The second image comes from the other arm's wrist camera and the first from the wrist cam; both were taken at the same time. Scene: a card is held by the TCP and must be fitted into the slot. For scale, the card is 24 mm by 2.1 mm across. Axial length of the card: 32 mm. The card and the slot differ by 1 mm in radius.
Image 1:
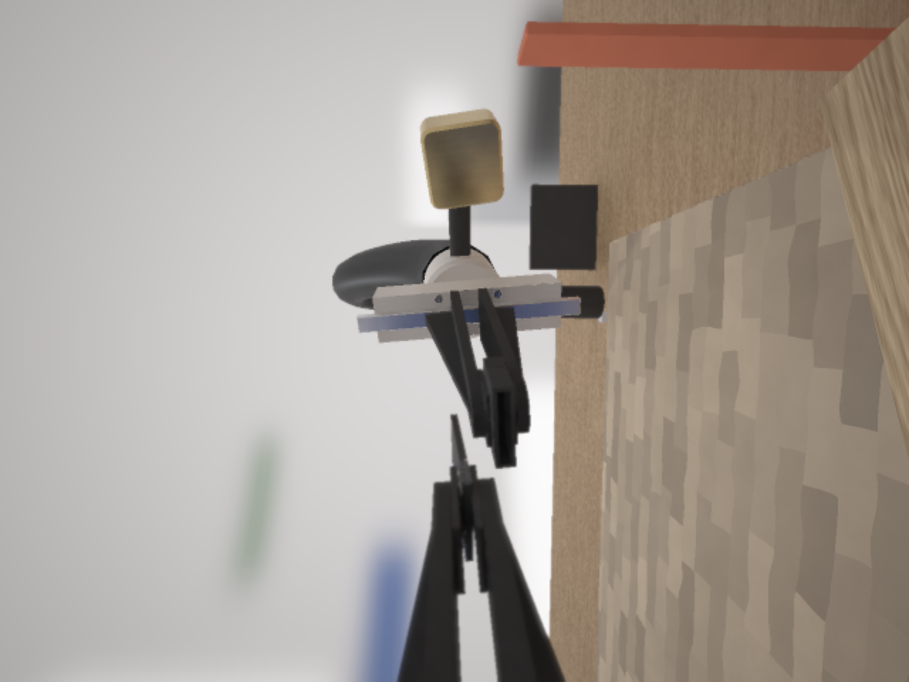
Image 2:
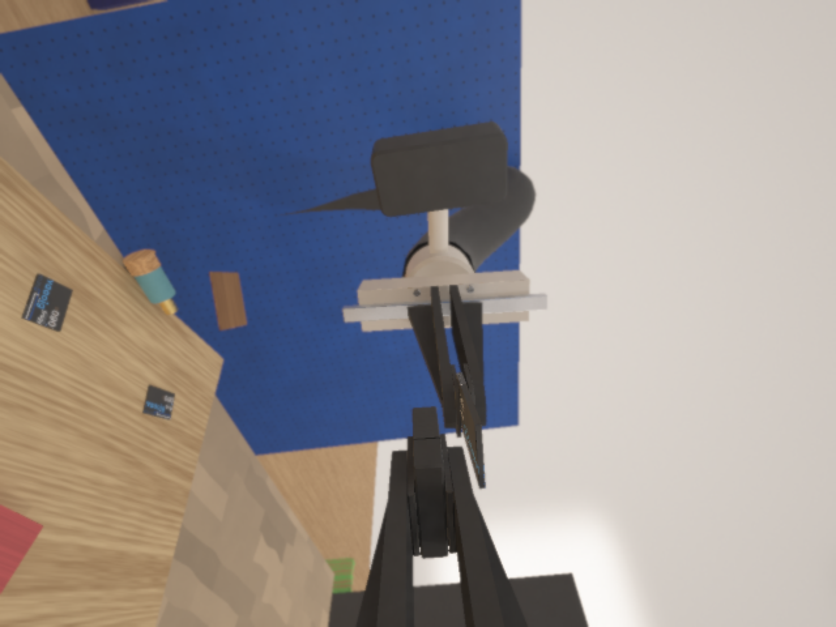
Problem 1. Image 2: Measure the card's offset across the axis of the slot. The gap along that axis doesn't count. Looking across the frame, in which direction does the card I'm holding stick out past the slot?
To the right.

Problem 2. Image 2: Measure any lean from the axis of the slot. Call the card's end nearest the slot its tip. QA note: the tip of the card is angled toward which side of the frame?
Right

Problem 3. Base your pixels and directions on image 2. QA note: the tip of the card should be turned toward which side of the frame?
Left

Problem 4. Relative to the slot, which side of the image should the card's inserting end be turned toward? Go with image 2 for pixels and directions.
Left

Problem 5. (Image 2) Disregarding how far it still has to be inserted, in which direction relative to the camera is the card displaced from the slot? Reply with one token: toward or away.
away

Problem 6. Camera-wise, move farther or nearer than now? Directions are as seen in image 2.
Nearer
